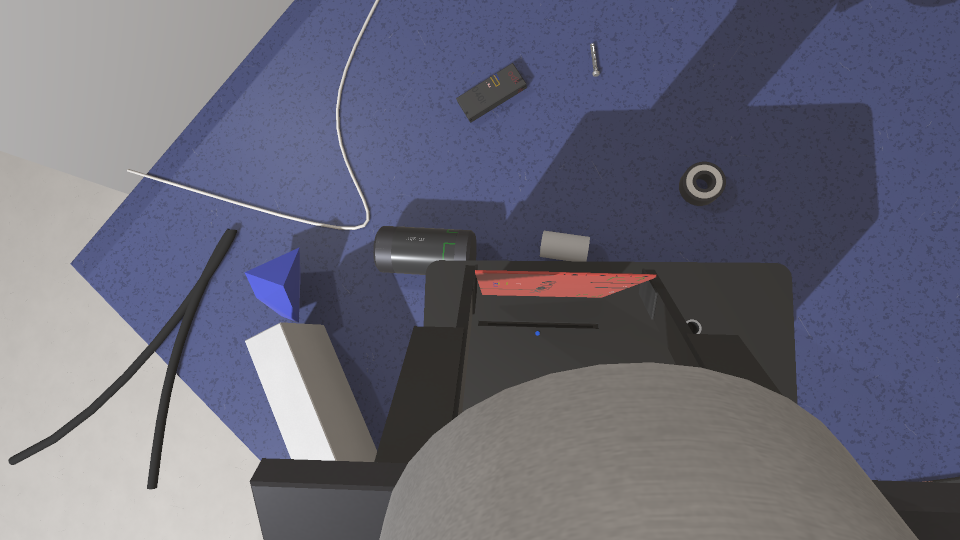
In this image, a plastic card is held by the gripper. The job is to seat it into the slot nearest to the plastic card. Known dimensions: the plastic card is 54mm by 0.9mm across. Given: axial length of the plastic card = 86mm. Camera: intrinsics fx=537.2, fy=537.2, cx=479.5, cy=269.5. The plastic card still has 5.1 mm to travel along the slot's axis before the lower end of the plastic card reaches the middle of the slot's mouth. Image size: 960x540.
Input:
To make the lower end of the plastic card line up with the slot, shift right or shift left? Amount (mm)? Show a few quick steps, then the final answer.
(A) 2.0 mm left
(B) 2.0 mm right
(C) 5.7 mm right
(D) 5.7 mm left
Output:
Tip at [541, 295], slot at [537, 324]
Gap along the axis ≈ 5.1 mm
Pushed straight in, it lands at [541, 296]
Its miss has a component of 4.3 px right
Scale that way ≈ 2.16 px/mm
Offset = 4.3 / 2.16 = 2.0 mm
Answer: A
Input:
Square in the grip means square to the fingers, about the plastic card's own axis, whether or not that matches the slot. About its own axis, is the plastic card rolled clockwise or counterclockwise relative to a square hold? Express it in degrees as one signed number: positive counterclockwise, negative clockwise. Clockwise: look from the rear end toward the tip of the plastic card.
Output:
0
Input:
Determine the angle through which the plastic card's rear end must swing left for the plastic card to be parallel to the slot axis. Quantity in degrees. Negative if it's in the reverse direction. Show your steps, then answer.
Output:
Tip at [541, 295]
50 mm back along its center line: [552, 285]
If it were straight, that would be at [537, 284]
The difference has a component of 15.0 px right
At about 2.76 px/mm, that's 15.0 / 2.76 = 5.4 mm
Its rear end leans asin(5.4 / 50) = 6° that way, so its tip points left
Answer: 6
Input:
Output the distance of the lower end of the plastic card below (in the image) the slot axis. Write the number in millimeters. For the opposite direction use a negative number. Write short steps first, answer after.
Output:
Tip at [541, 295], slot at [537, 324]
Gap along the axis ≈ 5.1 mm
Pushed straight in, it lands at [541, 296]
Its miss has a component of 28.1 px up in the image
Scale that way ≈ 2.15 px/mm
Offset = 28.1 / 2.15 = 13.1 mm
Answer: -13.1
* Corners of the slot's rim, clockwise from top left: [480, 320], [597, 323], [597, 327], [479, 325]
